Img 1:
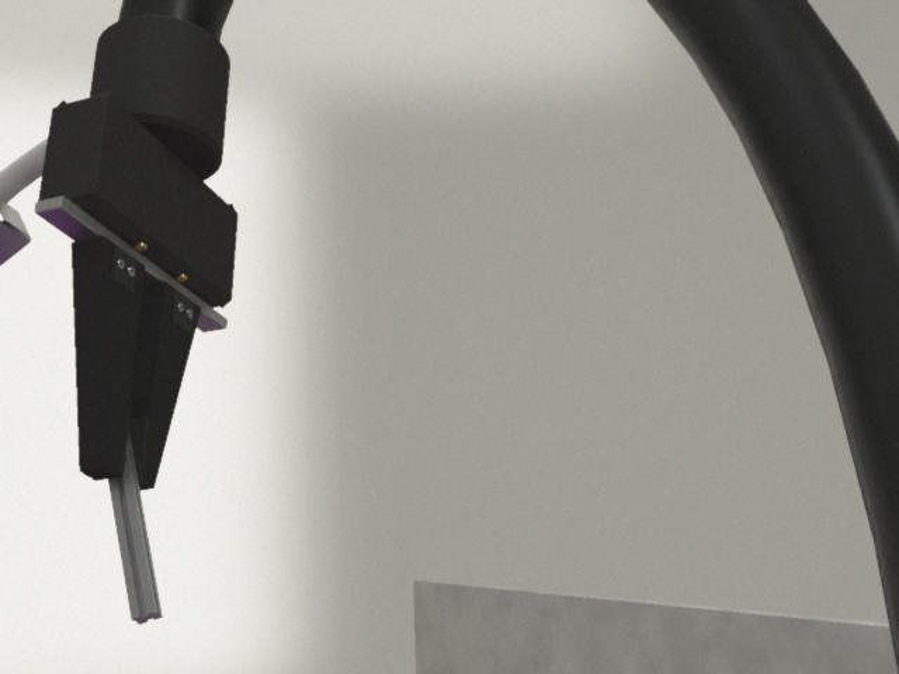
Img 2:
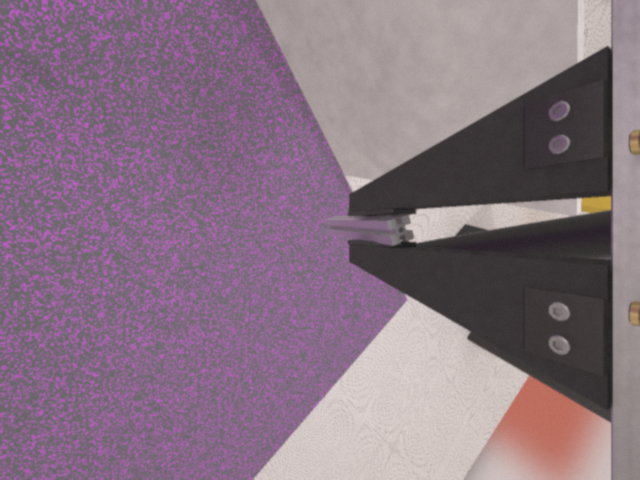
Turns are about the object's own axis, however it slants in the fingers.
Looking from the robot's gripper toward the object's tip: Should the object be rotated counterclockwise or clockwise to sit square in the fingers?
Clockwise
